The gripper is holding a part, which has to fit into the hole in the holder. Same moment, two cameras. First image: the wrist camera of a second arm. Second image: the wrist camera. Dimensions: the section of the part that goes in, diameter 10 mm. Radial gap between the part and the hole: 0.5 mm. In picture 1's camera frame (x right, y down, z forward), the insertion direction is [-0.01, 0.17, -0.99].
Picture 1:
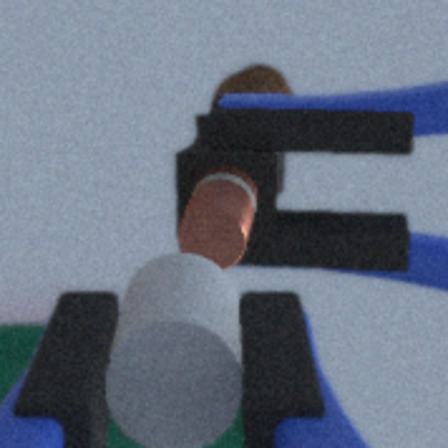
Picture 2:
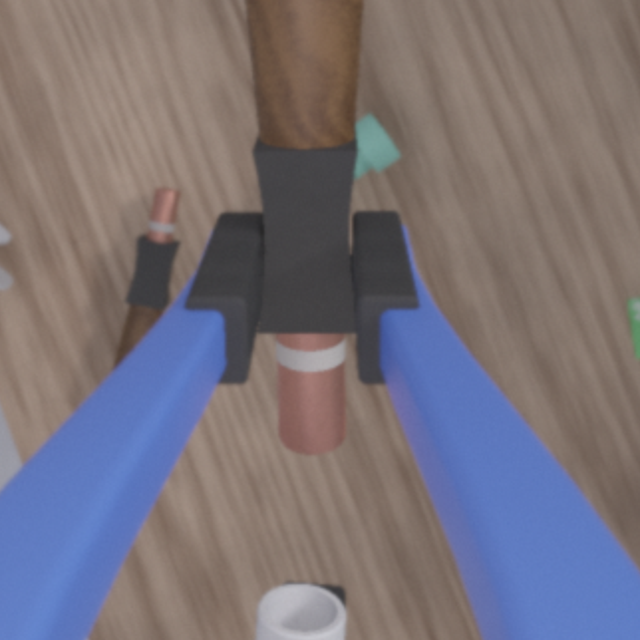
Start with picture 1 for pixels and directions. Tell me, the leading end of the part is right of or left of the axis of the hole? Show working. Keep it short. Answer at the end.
Tip at (211, 239), hole at (180, 308)
Gap along the axis ≈ 29.4 mm
Pushed straight in, it lands at (210, 305)
Its miss has a component of 29.7 px right
Scale that way ≈ 8.45 px/mm
Offset = 29.7 / 8.45 = 3.5 mm
So: Right
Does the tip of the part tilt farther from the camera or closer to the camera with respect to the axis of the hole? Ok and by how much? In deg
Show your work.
Tip at (211, 239)
50 mm back along its center line: (242, 146)
If it were straight, that would be at (212, 167)
The difference has a component of 23.4 px closer to the camera
At about 5.38 px/mm, that's 23.4 / 5.38 = 4.3 mm
Its tail end leans asin(4.3 / 50) = 5° that way, so its tip points farther from the camera
So: 5° farther
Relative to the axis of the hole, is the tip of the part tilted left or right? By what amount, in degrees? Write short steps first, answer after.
Tip at (211, 239)
50 mm back along its center line: (242, 146)
If it were straight, that would be at (212, 167)
The difference has a component of 28.8 px right
At about 5.45 px/mm, that's 28.8 / 5.45 = 5.3 mm
Its tail end leans asin(5.3 / 50) = 6° that way, so its tip points left
So: 6° left
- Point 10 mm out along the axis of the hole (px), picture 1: (183, 282)
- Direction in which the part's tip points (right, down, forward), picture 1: [-0.12, 0.25, -0.96]
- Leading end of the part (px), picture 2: (312, 437)
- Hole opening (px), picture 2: (302, 608)
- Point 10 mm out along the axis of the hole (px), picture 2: (306, 547)
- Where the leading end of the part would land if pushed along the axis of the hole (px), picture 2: (299, 622)
